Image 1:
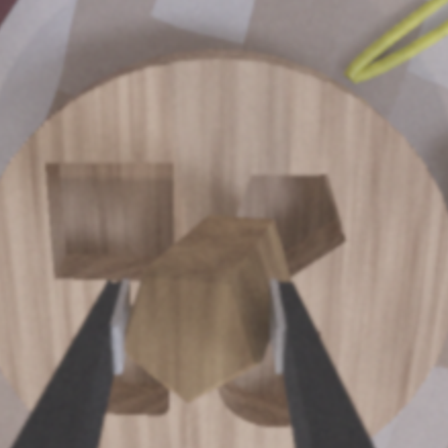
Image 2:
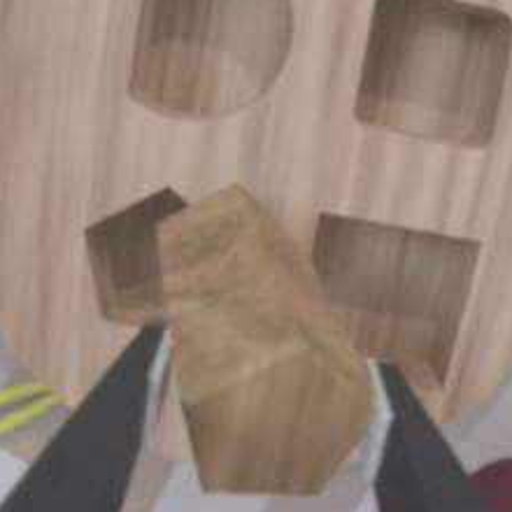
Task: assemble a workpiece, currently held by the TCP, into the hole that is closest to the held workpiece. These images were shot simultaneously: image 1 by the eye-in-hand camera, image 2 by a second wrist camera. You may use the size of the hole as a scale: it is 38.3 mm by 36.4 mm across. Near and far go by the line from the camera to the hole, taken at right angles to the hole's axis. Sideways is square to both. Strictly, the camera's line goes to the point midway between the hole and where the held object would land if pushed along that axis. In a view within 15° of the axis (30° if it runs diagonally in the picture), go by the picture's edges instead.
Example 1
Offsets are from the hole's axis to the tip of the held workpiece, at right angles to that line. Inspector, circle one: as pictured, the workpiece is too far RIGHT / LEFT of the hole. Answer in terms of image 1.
Left
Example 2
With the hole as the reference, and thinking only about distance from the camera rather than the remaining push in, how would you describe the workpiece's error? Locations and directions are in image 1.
Further from the camera than the target
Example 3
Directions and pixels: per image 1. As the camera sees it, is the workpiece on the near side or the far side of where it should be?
the far side
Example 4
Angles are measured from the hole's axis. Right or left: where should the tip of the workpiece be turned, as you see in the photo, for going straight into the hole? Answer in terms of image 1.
left
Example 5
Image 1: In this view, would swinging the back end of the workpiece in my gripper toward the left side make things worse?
Yes
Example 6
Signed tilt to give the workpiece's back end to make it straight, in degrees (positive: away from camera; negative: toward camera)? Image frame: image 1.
+12°
